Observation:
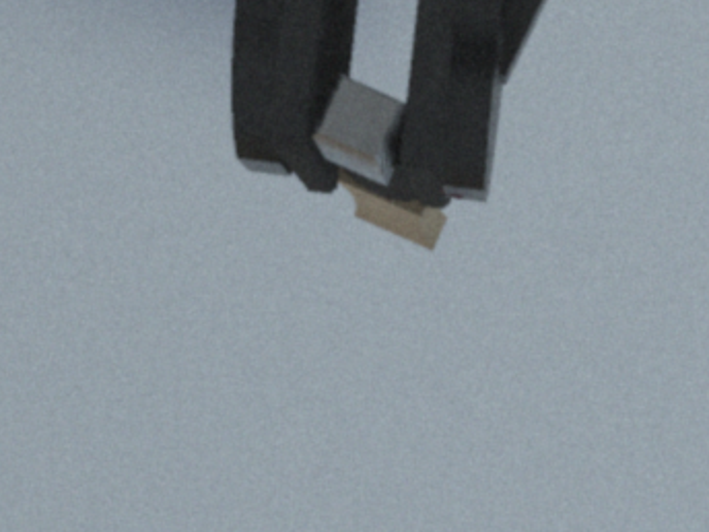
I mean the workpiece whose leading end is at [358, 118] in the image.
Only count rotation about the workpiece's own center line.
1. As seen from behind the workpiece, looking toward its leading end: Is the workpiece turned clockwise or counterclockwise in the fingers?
counterclockwise
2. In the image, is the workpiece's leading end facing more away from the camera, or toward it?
toward
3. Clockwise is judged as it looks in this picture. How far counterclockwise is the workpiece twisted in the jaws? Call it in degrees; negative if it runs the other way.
-17
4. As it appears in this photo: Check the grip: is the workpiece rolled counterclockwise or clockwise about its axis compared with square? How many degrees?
17° clockwise
